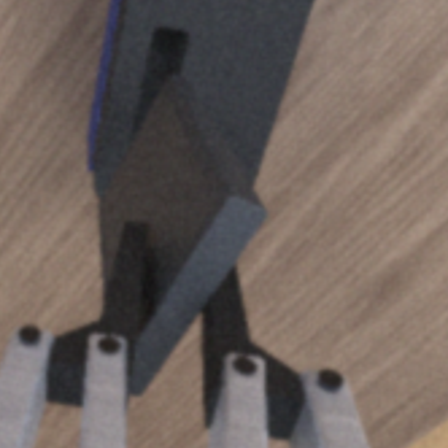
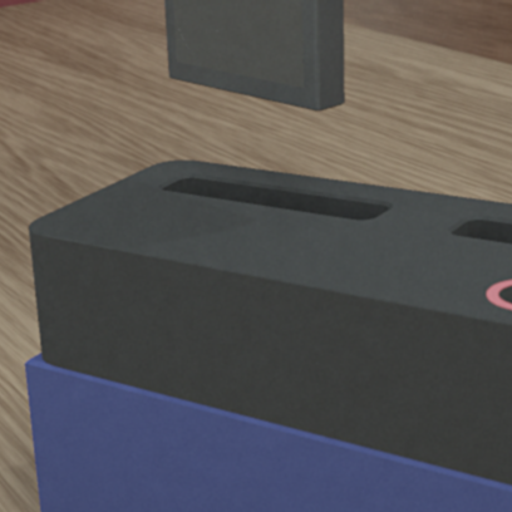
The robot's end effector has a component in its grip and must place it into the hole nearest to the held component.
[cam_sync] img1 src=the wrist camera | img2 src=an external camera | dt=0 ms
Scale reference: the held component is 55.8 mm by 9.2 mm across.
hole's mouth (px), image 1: [154, 109]
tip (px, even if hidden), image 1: [142, 148]
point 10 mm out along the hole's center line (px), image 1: [157, 117]
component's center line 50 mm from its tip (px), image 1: [157, 209]
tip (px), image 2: [252, 90]
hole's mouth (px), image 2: [271, 195]
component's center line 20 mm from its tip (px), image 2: [249, 8]
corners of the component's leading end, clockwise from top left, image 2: [169, 78], [194, 72], [344, 104], [318, 111]
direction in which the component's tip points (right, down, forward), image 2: [0.08, 0.92, 0.38]
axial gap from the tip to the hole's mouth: 24 mm
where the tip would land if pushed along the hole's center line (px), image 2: [255, 185]
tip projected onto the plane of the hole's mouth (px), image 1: [136, 126]
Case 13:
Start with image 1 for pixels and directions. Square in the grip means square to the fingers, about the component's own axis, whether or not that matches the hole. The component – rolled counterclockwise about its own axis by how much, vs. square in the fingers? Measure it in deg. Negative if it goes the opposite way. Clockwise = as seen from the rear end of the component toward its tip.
-21
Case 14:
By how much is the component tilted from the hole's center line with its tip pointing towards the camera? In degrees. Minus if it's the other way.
0
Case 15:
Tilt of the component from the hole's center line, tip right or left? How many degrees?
0°
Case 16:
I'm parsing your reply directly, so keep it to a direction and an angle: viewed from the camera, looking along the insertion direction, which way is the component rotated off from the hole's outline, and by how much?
clockwise 16°
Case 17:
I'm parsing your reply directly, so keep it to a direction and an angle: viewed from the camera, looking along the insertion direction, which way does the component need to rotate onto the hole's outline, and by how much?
counterclockwise 16°
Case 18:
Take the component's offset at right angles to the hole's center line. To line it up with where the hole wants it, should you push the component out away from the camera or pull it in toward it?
Pull in
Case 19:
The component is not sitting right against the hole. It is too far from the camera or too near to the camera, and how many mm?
Too far from the camera, by 4 mm.
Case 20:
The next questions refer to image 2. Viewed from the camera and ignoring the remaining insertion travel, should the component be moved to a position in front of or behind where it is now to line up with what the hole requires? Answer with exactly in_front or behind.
in_front
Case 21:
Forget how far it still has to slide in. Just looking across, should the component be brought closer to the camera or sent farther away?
closer
